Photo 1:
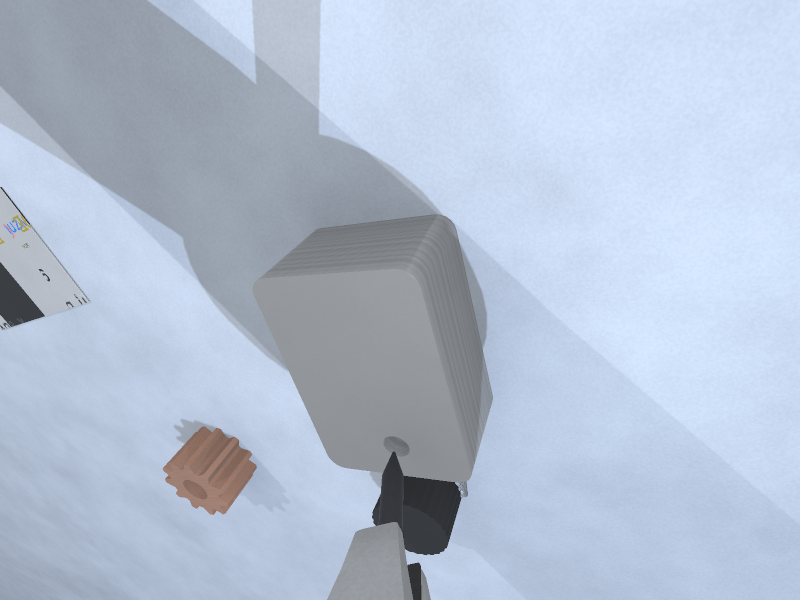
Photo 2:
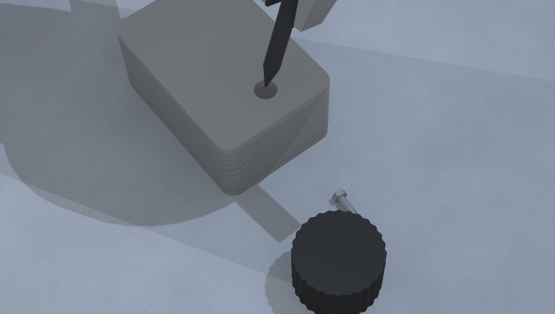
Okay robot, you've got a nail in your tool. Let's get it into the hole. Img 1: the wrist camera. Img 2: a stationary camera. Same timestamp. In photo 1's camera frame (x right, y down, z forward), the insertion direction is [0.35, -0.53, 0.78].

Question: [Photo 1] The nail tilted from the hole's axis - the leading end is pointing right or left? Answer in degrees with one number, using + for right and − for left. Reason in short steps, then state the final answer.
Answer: Leading end at [393, 452]
20 mm back along its center line: [391, 511]
If it were straight, that would be at [365, 513]
The difference has a component of 22.2 px right
At about 4.03 px/mm, that's 22.2 / 4.03 = 5.5 mm
Its rear end leans asin(5.5 / 20) = 16° that way, so its leading end points left
Final answer: -16
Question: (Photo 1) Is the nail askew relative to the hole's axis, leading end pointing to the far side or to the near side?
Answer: Far side
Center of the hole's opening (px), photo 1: [396, 446]
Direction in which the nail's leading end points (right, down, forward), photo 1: [0.02, -0.45, 0.89]
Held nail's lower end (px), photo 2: [265, 86]
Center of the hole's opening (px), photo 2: [265, 89]
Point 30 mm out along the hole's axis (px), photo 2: [262, 33]
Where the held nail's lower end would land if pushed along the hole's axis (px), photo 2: [265, 89]
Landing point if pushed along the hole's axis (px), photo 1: [396, 446]
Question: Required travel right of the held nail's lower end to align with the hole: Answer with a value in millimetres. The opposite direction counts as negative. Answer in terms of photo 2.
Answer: -0.1
